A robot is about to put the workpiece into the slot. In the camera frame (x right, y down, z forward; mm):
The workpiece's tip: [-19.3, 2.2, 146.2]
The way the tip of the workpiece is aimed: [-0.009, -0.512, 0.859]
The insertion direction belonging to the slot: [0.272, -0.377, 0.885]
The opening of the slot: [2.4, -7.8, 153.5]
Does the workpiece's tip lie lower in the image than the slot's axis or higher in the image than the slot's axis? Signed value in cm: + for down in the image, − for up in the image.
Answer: 0.63

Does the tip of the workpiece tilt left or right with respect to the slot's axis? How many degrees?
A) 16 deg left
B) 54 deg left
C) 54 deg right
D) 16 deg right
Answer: A

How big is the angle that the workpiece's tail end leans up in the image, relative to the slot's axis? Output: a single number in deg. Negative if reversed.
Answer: -8

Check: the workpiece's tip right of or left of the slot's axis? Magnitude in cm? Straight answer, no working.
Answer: 1.80 cm left
